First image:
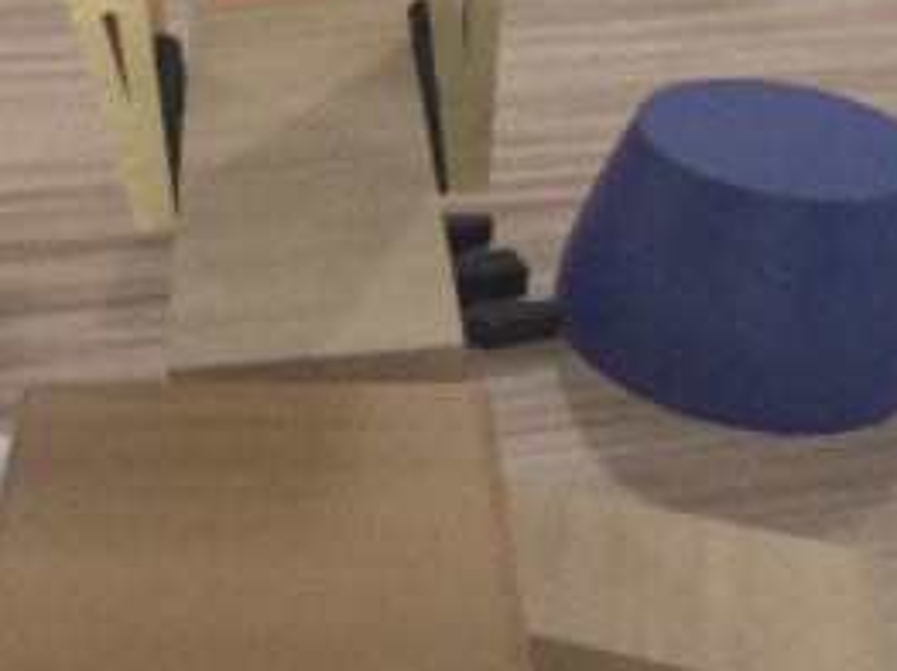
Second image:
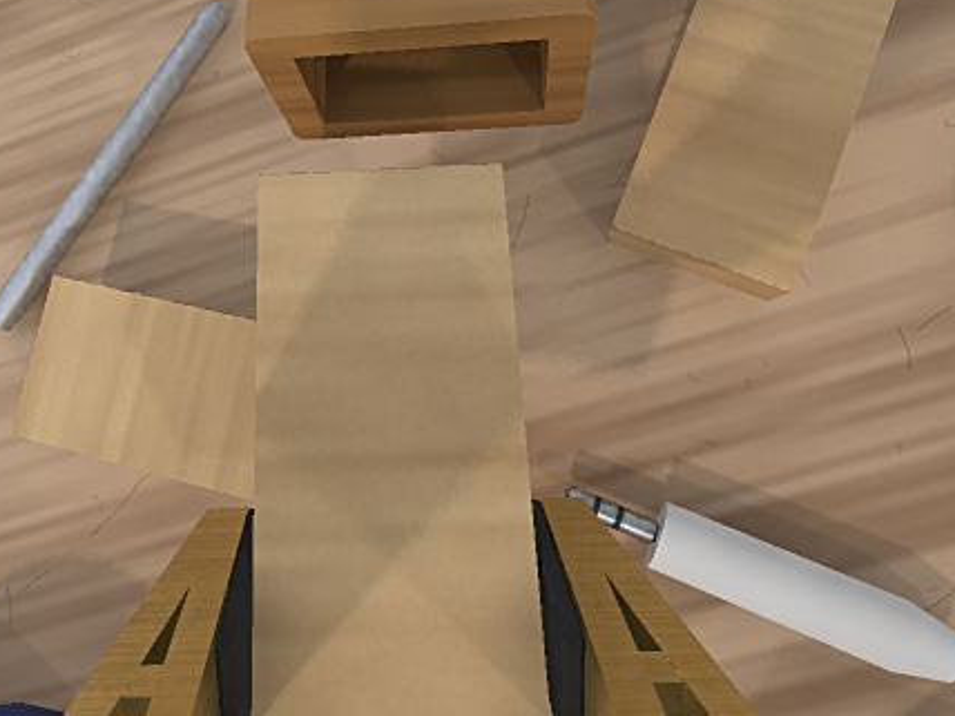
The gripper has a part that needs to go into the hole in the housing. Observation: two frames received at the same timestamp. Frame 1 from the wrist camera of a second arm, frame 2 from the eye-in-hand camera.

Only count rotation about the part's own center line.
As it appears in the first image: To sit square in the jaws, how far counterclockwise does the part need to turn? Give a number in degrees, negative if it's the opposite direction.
2
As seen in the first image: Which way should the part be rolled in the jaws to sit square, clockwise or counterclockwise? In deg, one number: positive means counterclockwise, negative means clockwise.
2
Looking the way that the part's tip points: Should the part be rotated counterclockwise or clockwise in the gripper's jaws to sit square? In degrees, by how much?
2 deg clockwise
